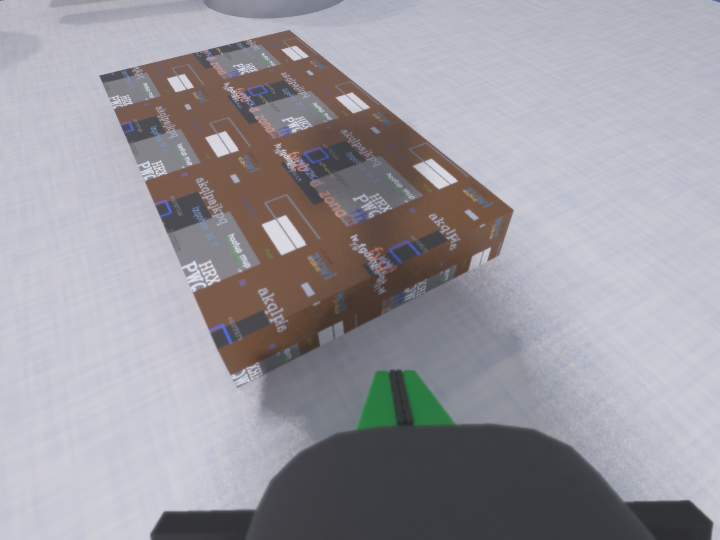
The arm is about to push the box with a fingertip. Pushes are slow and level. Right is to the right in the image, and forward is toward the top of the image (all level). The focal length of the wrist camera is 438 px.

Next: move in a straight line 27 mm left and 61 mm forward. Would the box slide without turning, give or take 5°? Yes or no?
Yes

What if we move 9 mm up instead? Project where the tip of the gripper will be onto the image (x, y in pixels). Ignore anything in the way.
(396, 375)

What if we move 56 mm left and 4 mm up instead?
(216, 383)

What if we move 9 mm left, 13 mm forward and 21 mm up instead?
(367, 318)

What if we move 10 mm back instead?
(397, 420)
